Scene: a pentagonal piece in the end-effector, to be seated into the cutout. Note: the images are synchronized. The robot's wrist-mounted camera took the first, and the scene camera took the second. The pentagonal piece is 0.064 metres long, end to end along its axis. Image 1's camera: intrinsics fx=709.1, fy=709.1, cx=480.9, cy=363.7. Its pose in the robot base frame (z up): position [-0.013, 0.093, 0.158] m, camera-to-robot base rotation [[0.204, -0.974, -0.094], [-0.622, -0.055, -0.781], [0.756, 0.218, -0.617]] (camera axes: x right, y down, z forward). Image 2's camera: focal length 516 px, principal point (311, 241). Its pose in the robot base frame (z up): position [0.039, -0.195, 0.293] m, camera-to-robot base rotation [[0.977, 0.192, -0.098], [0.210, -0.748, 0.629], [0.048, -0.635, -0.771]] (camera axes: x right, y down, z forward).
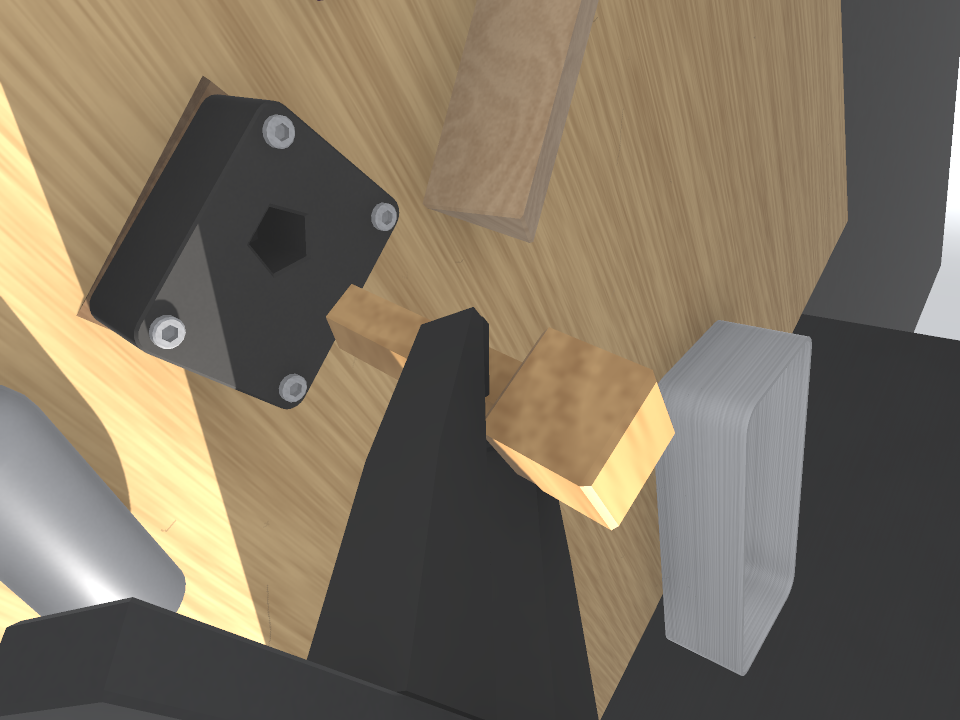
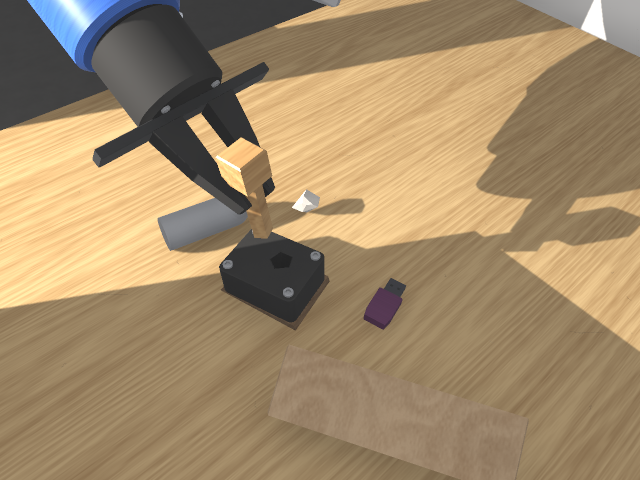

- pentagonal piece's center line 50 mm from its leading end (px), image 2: (245, 171)
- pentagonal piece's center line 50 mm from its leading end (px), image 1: (560, 419)
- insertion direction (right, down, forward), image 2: [0.03, 0.67, 0.74]
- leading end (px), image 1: (352, 315)
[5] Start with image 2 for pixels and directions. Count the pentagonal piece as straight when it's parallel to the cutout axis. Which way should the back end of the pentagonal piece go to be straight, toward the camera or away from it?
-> Away from the camera, by 2°.
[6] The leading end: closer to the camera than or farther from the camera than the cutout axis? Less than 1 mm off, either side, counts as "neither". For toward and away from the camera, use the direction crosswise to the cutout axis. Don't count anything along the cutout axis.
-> farther
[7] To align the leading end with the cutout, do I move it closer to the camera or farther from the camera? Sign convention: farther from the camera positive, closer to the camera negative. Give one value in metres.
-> -0.002
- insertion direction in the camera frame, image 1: [-0.72, -0.29, 0.63]
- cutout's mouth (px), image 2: (281, 260)
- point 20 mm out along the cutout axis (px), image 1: (338, 258)
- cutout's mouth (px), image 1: (282, 240)
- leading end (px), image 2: (262, 231)
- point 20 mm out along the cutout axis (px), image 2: (279, 239)
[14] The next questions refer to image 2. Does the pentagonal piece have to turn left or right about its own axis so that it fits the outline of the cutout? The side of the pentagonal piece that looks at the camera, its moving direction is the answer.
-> right
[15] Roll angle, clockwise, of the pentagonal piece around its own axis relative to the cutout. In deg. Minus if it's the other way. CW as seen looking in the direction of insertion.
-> 11
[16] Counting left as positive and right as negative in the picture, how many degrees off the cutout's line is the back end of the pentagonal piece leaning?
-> 5°
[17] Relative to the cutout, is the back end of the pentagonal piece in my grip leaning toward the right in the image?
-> No
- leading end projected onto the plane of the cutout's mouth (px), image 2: (266, 259)
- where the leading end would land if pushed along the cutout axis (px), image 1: (278, 285)
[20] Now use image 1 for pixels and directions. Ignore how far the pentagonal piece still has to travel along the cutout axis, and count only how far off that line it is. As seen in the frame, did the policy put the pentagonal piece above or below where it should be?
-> Below
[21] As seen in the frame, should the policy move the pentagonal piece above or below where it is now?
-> Above
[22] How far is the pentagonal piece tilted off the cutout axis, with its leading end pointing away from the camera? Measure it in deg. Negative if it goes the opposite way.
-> -4
